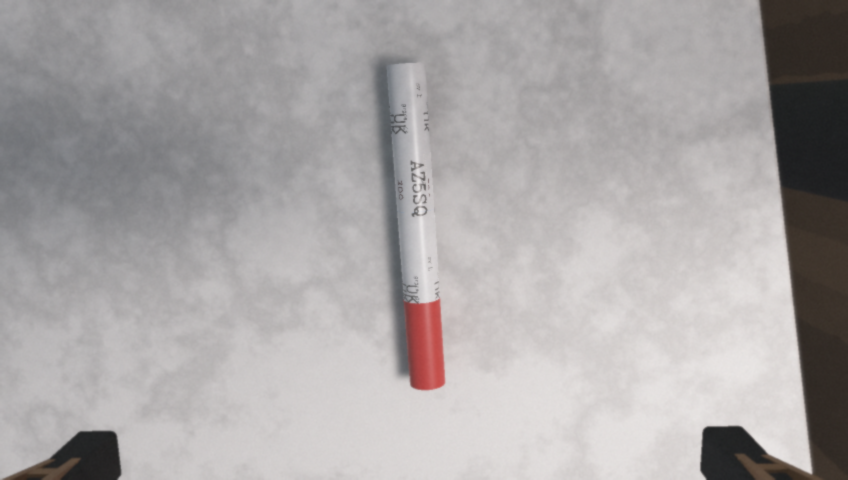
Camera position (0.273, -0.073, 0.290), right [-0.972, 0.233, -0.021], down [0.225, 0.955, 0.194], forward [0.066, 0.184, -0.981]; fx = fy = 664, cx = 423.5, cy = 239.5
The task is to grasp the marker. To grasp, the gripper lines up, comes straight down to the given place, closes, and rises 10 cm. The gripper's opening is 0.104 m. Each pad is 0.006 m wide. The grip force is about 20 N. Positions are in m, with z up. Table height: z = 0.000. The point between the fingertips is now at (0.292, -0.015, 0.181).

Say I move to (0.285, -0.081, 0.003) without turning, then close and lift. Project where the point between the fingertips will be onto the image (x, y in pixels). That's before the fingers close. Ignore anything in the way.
(406, 97)

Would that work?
Yes
